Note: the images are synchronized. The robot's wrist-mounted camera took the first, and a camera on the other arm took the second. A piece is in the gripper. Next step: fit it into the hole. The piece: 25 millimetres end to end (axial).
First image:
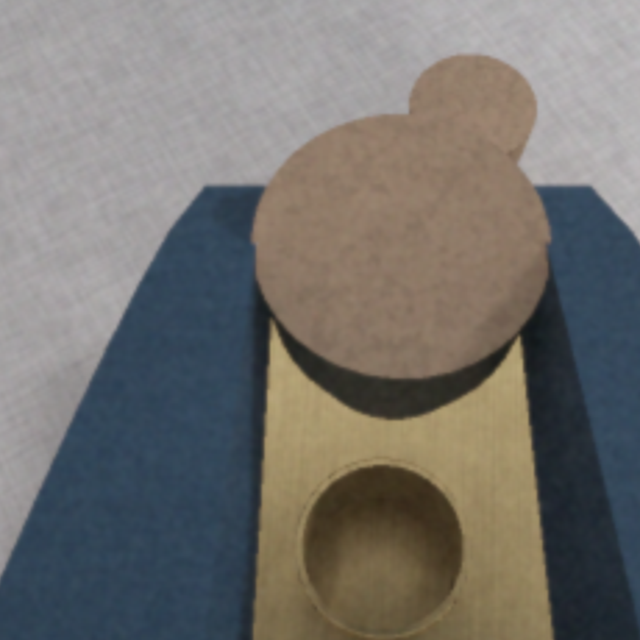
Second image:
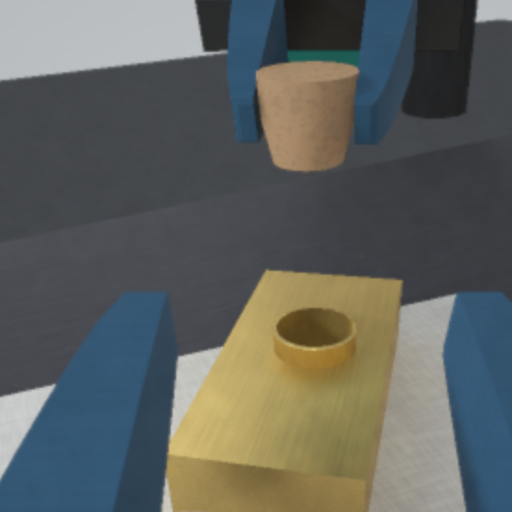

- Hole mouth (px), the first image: (382, 544)
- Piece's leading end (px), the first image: (393, 335)
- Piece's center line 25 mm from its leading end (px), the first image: (401, 237)
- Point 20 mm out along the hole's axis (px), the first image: (385, 519)
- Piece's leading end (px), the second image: (308, 160)
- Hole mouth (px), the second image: (314, 326)
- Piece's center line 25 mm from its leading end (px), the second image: (307, 71)
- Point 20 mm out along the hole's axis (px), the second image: (314, 277)
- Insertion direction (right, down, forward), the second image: [0.03, 0.84, 0.54]
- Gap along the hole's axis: 65.1 mm
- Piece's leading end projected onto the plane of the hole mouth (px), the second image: (310, 344)
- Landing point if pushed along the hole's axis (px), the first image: (381, 474)
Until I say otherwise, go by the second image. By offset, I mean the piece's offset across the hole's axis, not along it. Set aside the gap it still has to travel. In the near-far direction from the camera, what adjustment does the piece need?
Move it farther from the camera.
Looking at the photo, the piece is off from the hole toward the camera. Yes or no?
Yes
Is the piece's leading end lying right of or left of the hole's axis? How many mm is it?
Left, 1.5 mm
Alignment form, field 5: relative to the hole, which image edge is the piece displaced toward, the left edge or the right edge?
Left edge
